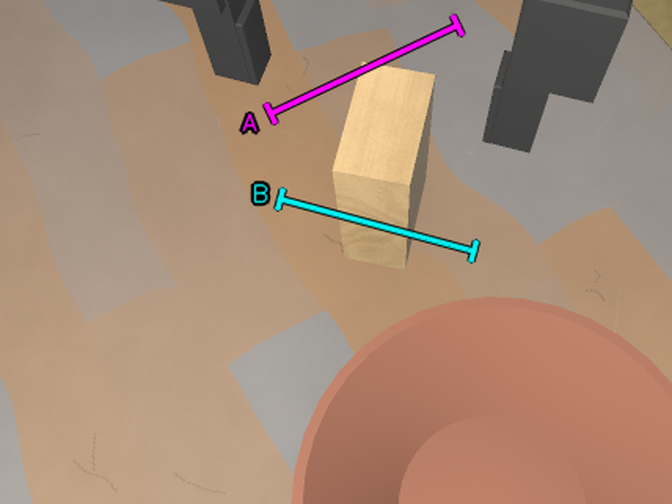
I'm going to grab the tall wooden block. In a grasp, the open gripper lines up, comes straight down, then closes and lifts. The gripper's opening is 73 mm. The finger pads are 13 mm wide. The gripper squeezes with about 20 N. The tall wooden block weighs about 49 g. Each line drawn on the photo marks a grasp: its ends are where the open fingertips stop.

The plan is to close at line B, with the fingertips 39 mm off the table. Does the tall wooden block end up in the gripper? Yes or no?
Yes
